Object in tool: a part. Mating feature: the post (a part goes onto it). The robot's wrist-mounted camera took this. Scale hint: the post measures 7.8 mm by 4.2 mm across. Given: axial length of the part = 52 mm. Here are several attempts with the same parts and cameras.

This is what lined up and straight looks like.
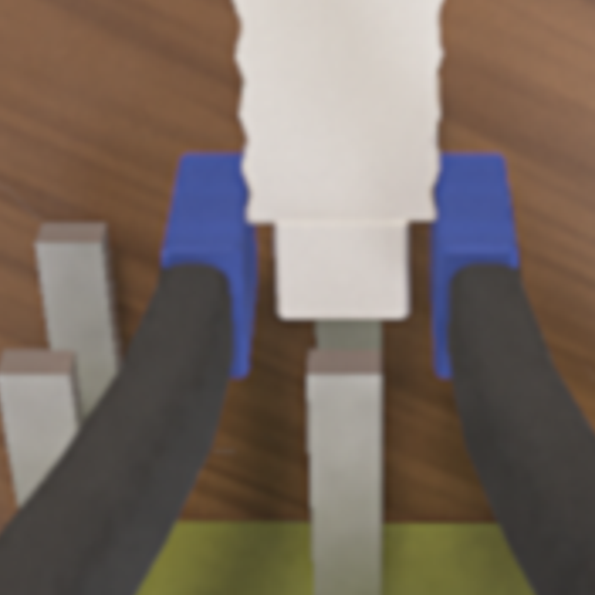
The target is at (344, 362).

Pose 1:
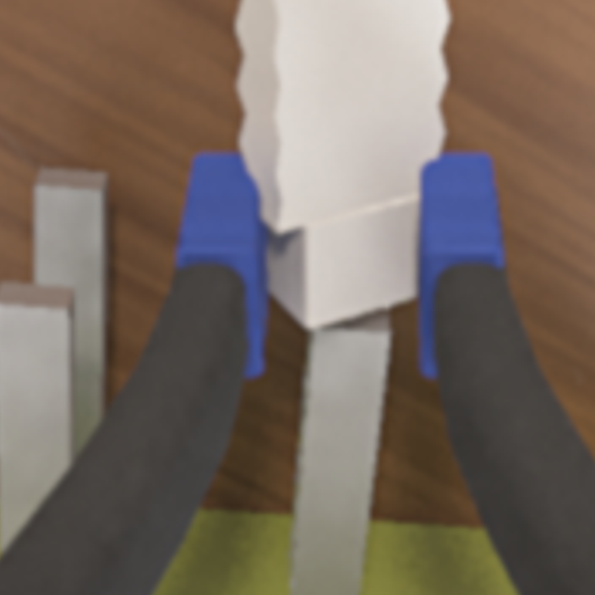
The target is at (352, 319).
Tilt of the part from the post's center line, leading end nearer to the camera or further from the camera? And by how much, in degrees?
nearer, 2.7°
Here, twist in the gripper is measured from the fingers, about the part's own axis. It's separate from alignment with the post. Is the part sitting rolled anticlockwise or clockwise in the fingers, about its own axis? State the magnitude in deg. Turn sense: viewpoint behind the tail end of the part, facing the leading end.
anticlockwise, 30.4°
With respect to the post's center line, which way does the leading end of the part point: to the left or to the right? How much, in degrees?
right, 4.7°
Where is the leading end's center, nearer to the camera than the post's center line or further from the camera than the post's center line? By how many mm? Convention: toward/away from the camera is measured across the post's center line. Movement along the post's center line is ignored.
nearer, 0.1 mm
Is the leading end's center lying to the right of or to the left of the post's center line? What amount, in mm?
left, 1.4 mm
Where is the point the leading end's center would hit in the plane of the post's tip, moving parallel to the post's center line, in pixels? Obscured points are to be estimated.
(339, 318)

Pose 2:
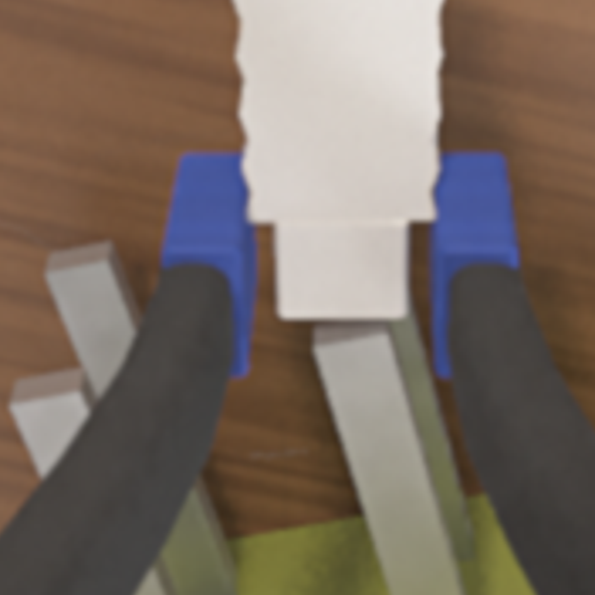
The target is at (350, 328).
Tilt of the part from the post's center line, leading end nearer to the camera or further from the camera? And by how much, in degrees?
further, 3.2°
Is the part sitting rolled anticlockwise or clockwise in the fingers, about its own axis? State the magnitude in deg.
0.0°
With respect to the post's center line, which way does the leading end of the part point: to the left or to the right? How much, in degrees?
left, 12.2°
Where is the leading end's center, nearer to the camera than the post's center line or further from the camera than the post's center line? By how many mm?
further, 1.6 mm
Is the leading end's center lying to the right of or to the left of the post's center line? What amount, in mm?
right, 0.4 mm
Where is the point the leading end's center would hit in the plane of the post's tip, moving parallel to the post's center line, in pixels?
(351, 318)

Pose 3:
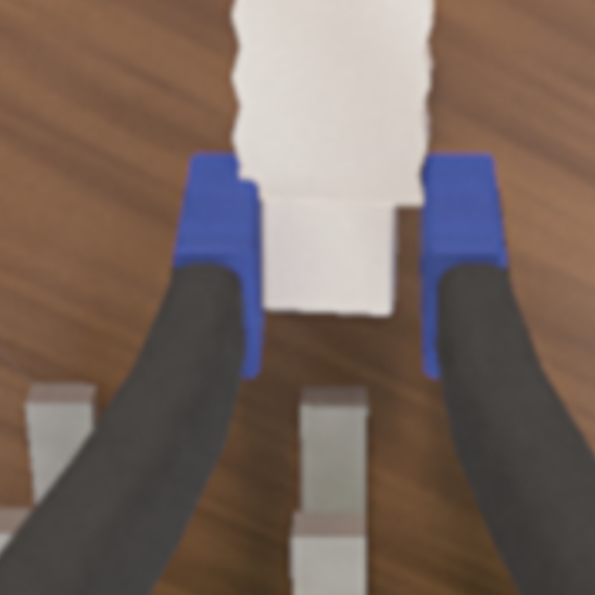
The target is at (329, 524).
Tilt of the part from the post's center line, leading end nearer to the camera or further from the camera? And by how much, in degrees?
nearer, 6.8°
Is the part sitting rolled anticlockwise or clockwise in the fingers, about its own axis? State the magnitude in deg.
clockwise, 3.5°
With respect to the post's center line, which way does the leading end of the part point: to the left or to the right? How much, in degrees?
left, 1.0°
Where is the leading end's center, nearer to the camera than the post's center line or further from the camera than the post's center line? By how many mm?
further, 4.1 mm
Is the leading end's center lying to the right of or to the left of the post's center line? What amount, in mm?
right, 0.1 mm
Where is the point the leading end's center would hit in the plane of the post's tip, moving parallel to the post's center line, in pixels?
(330, 500)

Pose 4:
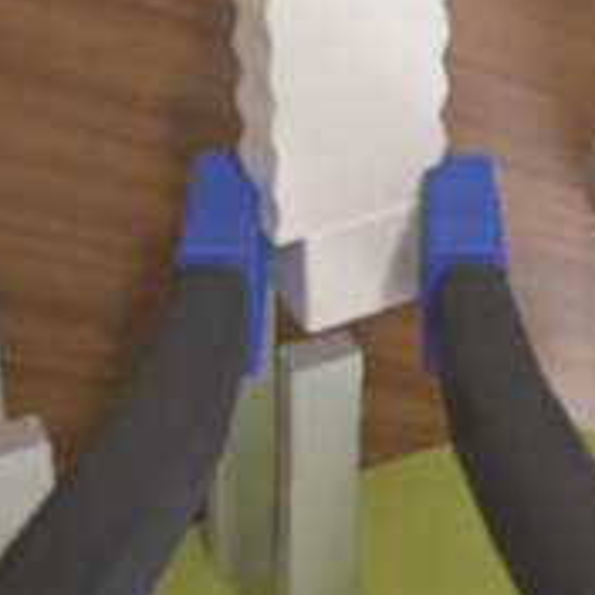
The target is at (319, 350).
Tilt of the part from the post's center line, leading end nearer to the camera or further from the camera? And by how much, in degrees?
nearer, 2.0°
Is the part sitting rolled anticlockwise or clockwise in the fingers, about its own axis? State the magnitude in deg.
anticlockwise, 28.8°
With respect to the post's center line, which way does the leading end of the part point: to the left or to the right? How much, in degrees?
right, 2.2°
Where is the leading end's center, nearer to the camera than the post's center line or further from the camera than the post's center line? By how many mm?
further, 4.0 mm
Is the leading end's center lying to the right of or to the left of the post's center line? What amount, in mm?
right, 2.5 mm
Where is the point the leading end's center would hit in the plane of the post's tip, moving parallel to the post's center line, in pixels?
(343, 326)

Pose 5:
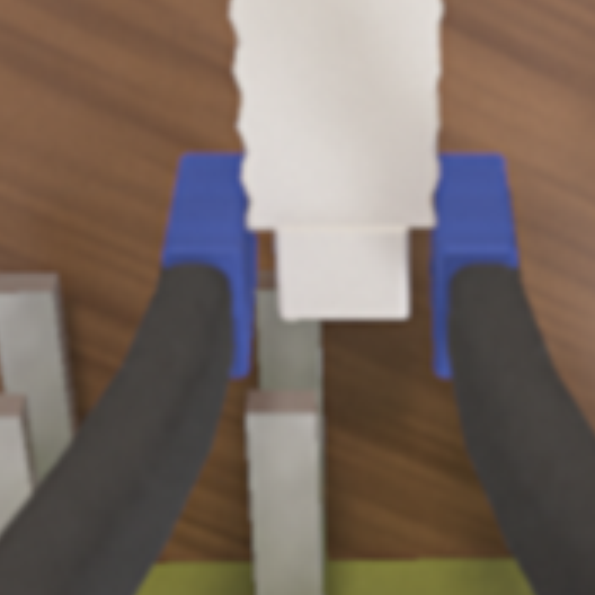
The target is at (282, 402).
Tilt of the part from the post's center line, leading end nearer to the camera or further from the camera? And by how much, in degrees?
further, 6.1°
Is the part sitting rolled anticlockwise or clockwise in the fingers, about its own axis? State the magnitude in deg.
0.0°
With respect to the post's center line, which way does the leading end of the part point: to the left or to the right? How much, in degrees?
right, 0.7°
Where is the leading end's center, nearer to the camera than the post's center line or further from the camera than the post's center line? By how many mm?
nearer, 5.1 mm
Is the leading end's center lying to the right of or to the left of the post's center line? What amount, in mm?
right, 7.1 mm
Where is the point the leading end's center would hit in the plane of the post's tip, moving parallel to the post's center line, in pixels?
(346, 429)

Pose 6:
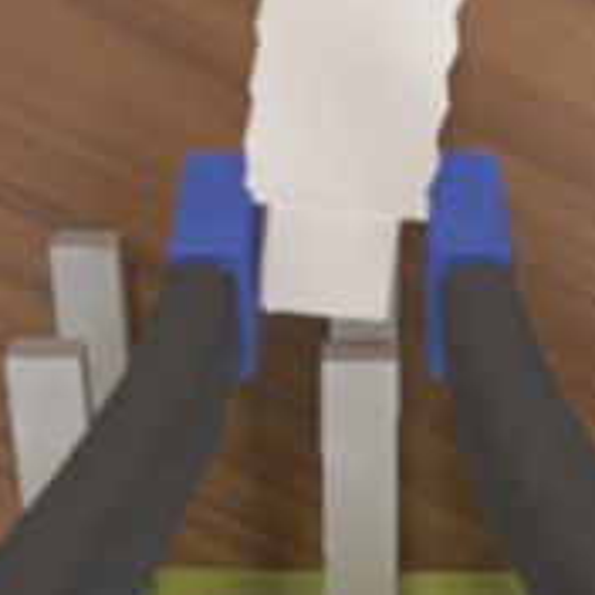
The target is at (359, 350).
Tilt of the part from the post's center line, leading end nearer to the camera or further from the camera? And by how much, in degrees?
nearer, 0.4°
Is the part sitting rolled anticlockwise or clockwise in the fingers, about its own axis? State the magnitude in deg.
0.0°
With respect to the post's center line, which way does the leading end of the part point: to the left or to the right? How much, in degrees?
left, 7.1°
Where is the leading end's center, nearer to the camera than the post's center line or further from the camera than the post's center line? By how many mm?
further, 0.1 mm
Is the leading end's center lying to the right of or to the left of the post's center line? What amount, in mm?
left, 3.8 mm
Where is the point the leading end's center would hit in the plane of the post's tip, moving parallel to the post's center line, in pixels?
(324, 350)

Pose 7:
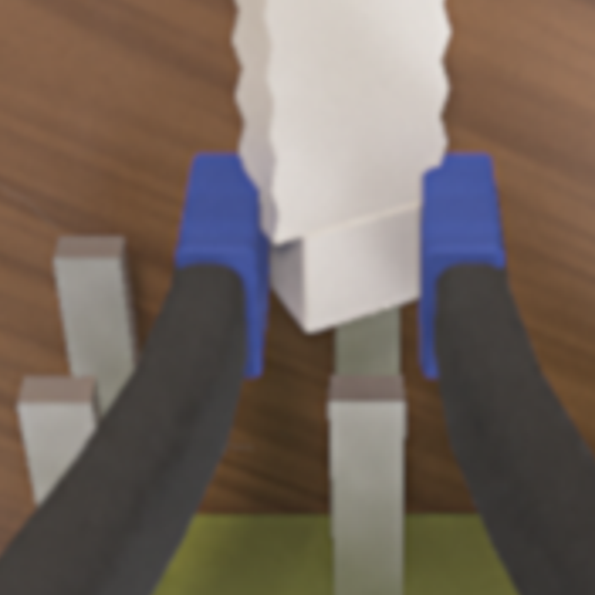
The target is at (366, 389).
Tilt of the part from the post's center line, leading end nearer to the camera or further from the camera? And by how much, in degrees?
nearer, 3.5°
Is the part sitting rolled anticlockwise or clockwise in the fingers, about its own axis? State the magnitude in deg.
anticlockwise, 27.1°
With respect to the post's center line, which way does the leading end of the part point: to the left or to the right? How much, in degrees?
left, 0.2°
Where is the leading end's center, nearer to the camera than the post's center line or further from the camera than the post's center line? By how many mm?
further, 2.7 mm
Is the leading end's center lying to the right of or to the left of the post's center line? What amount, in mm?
left, 2.1 mm
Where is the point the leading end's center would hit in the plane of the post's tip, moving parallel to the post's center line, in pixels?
(346, 371)
